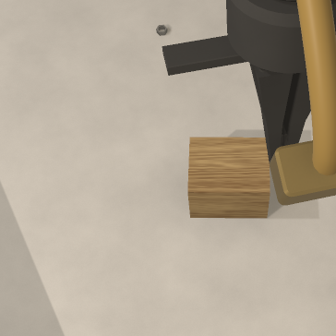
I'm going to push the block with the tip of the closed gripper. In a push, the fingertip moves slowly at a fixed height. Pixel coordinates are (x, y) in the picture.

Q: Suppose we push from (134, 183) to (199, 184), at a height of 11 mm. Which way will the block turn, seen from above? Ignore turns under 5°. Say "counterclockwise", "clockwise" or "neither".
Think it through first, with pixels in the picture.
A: In the picture, it goes mostly right.
The center of mass is at (228, 178). Projected to the push's height, it's at (228, 184).
The push's line passes through the center of mass.
Pushing right, through the center of mass, slides it with almost no turn.
Answer: neither
